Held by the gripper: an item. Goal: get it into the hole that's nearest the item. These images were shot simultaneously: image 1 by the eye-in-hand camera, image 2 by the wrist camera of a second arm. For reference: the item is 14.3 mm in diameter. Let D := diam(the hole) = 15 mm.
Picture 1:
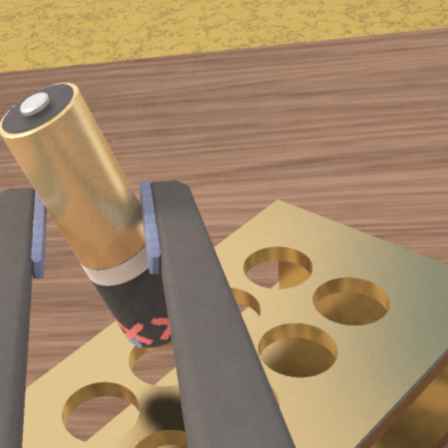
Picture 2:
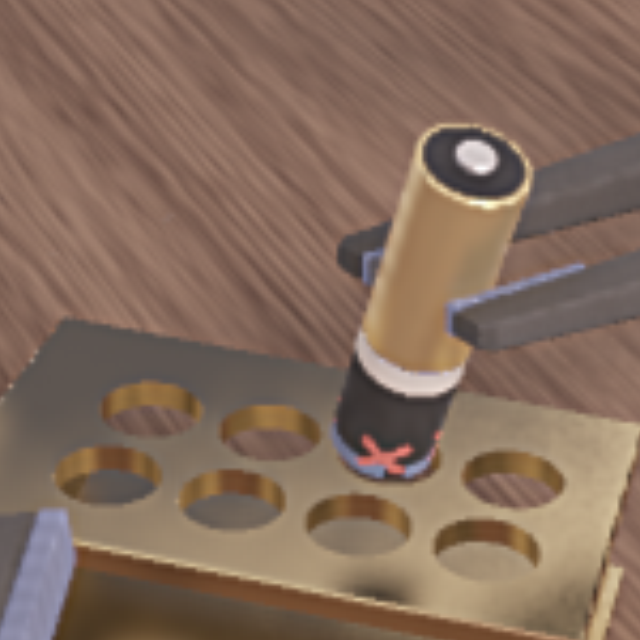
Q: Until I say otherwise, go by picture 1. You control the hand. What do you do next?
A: Swing the item's back end 17 deg to the right, pivoting on its lower end. Shift the item 2.9 mm further from the camera. Then push it straight in.
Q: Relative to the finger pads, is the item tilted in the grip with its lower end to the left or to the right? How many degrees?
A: Right, 23 deg
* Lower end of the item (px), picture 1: (160, 320)
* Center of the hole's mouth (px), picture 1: (165, 358)
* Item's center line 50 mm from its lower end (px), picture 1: (36, 107)
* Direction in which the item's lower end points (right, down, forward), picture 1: [0.46, 0.74, 0.49]
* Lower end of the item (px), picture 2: (381, 440)
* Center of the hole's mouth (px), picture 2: (358, 524)
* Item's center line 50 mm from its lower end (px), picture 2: (474, 161)
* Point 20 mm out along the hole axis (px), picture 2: (366, 402)
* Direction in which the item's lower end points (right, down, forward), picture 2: [-0.25, 0.62, 0.74]
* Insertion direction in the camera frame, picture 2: [-0.08, 0.81, 0.59]
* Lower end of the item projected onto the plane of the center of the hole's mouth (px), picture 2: (376, 518)
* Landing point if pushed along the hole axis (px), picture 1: (166, 368)
